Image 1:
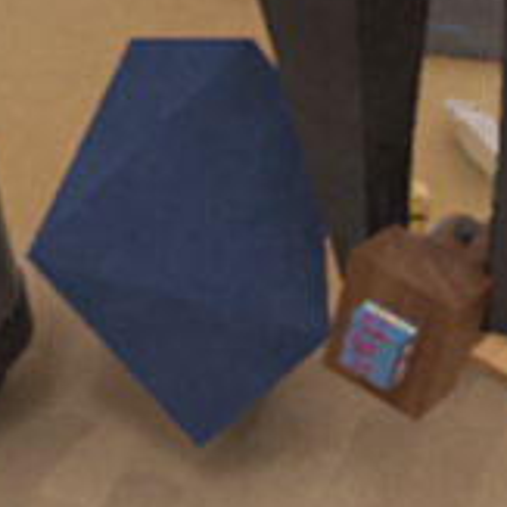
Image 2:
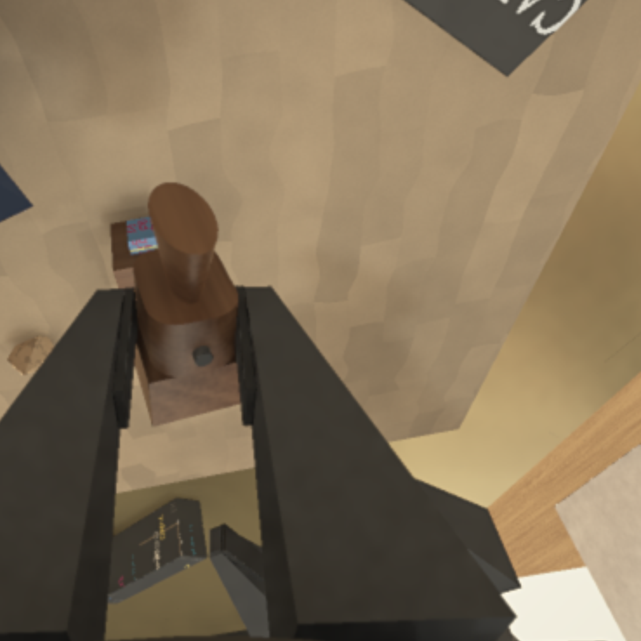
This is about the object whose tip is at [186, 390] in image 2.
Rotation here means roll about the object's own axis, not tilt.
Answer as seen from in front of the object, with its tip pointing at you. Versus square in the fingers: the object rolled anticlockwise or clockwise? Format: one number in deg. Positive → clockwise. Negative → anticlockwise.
16
